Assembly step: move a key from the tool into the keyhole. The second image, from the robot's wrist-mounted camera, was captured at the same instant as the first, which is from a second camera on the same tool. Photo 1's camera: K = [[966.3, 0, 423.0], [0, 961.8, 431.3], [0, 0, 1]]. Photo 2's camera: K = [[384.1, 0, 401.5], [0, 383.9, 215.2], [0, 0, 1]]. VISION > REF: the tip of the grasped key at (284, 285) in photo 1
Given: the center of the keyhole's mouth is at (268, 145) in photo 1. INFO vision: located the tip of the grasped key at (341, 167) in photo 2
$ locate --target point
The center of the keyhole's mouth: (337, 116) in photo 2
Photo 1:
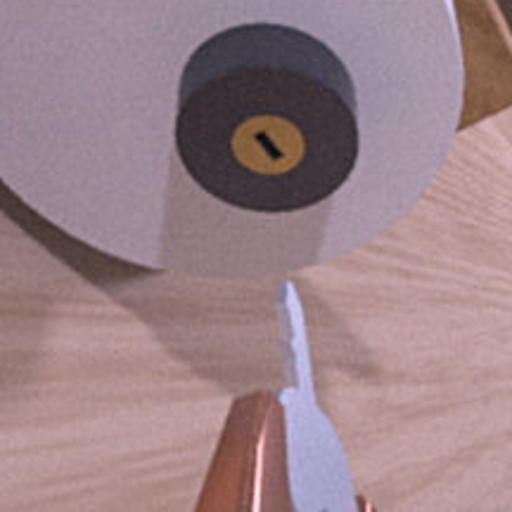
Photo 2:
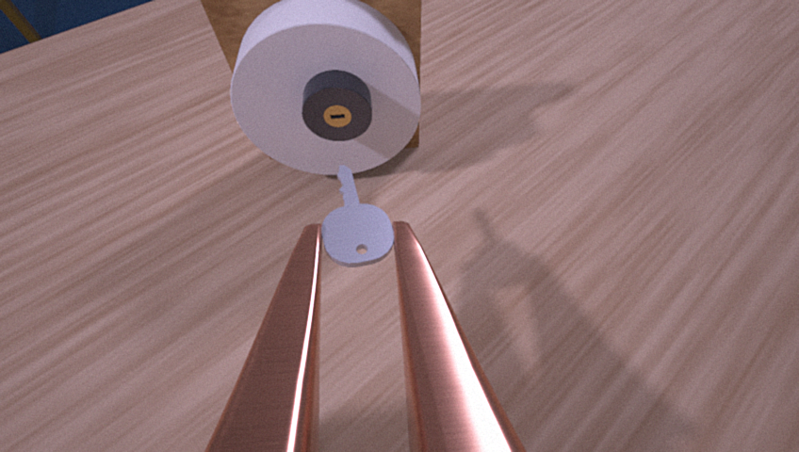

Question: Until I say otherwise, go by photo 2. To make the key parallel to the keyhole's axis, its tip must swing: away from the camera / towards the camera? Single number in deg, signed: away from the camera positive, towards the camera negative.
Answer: -2.1
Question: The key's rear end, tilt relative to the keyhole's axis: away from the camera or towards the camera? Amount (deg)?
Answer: towards, 2.1 degrees
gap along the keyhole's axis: 32 mm
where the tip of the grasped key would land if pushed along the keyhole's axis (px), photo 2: (341, 113)
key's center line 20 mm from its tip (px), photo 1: (299, 396)
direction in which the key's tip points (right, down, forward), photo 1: [-0.18, -0.88, 0.44]
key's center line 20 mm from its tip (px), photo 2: (351, 205)
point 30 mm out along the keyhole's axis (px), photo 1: (268, 270)
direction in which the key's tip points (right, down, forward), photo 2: [-0.26, -0.78, 0.57]
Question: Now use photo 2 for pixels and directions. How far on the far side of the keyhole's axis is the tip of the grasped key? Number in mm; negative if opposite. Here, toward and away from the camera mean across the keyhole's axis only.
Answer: -2
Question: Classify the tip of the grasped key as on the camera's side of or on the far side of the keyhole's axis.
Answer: camera's side
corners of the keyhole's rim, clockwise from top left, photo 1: (251, 135), (263, 129), (284, 155), (273, 161)
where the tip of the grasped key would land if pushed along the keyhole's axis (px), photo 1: (282, 150)
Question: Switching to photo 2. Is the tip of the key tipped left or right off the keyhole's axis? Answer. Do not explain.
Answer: left
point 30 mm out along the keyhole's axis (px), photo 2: (337, 165)
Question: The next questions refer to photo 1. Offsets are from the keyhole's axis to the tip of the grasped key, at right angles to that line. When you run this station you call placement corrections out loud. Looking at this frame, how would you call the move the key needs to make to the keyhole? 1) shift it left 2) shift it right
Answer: 1
